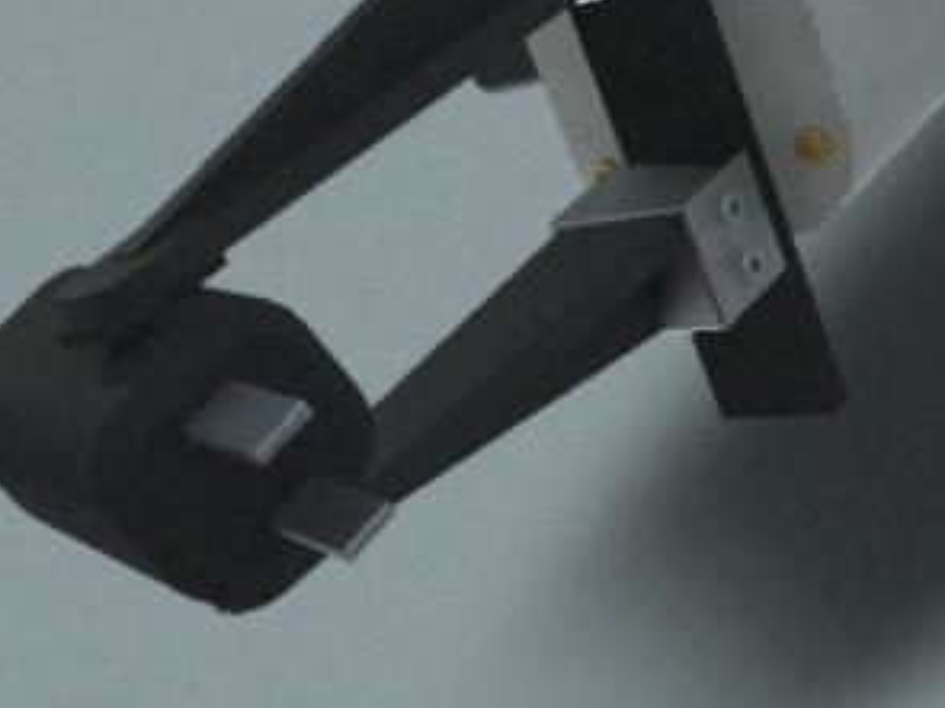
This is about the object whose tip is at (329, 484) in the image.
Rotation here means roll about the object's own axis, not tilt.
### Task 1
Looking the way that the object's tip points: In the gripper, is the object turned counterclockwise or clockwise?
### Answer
clockwise
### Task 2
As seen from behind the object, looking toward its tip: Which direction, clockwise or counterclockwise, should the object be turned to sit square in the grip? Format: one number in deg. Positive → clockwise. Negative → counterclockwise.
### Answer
-15
